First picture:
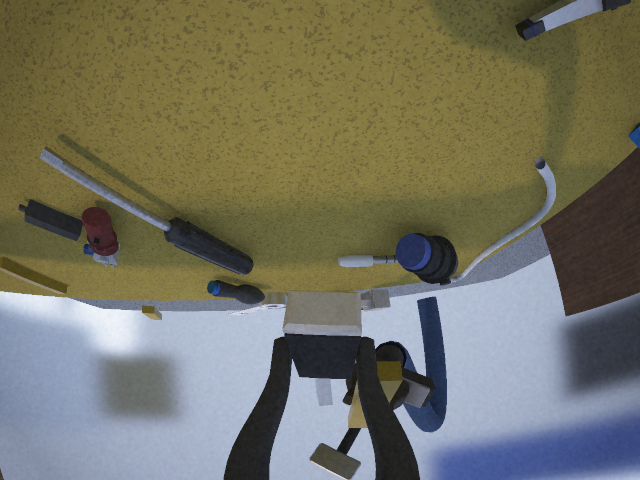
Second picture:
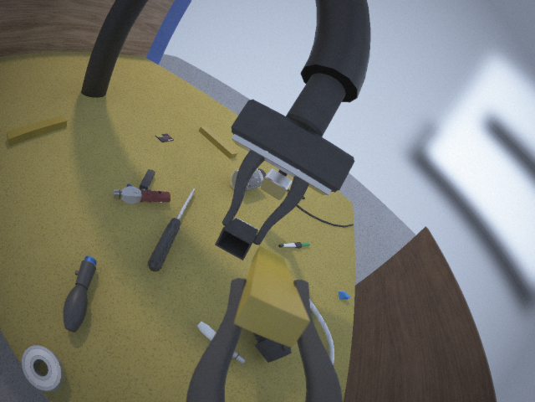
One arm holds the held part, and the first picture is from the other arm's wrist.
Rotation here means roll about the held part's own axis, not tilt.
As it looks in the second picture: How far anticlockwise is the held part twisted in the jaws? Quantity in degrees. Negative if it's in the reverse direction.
-26
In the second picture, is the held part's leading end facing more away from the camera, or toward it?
away
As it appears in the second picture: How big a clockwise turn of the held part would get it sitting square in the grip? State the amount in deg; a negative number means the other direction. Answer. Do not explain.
-26
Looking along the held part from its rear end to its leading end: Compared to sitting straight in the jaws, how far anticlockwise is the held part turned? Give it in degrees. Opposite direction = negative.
-26
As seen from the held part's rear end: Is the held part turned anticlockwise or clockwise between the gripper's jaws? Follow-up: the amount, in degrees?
clockwise, 26°
